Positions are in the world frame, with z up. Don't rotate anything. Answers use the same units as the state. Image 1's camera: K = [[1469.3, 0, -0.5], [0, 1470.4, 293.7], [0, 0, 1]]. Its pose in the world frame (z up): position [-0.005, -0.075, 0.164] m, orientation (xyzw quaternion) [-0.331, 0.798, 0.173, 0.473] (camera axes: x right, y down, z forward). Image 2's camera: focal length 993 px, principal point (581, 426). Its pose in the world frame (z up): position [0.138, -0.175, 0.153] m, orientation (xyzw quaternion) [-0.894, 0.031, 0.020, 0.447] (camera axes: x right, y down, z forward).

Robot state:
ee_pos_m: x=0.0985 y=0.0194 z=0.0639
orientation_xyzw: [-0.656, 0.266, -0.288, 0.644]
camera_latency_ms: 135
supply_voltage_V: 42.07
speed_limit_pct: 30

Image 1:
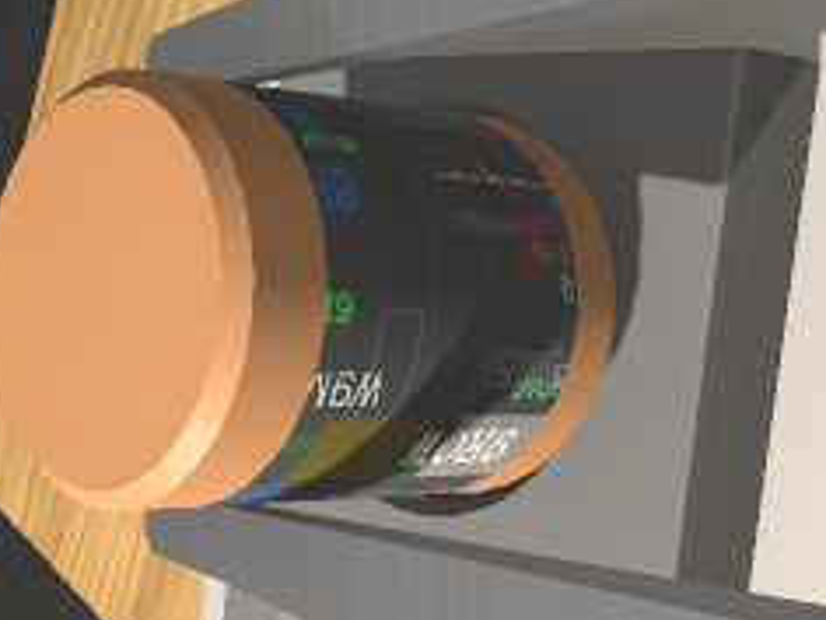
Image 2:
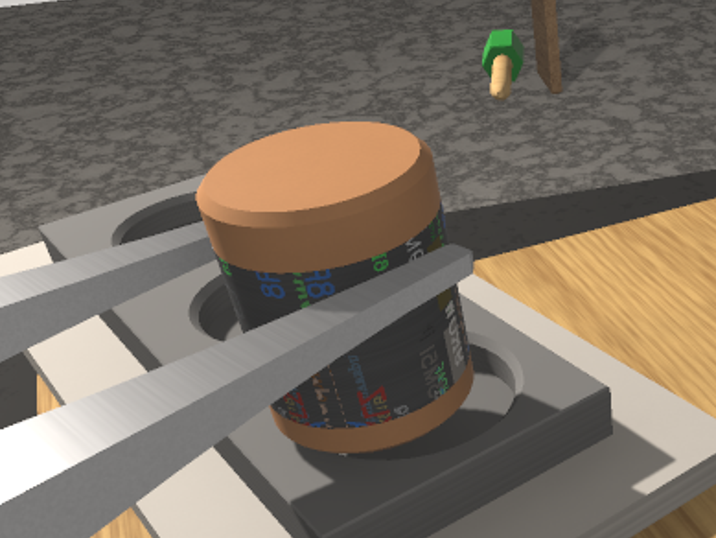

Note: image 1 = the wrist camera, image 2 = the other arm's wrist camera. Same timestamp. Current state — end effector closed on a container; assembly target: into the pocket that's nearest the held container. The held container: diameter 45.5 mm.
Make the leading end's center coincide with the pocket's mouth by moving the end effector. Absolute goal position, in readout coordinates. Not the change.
x=0.1050 y=0.0261 z=0.0606
